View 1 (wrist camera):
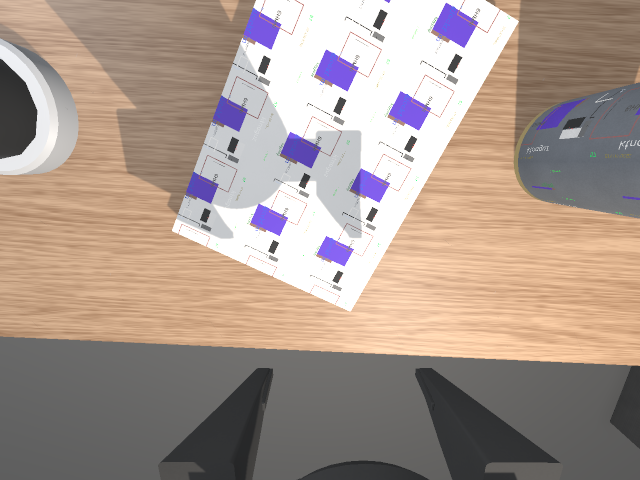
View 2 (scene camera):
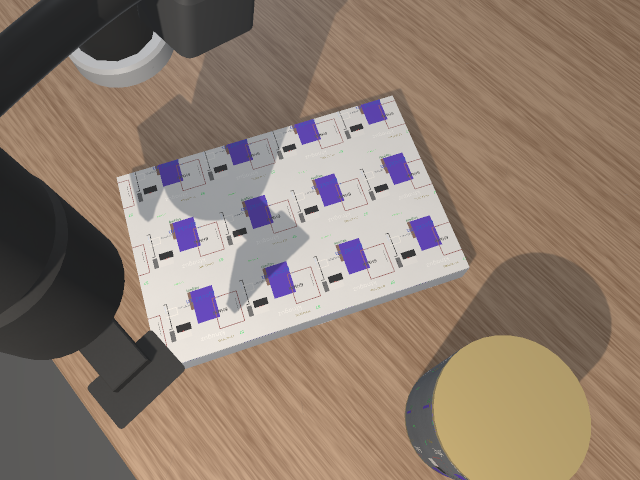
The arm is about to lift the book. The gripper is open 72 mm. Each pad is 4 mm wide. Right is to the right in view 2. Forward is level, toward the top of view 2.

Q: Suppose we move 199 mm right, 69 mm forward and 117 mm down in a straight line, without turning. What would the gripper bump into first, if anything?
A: The book
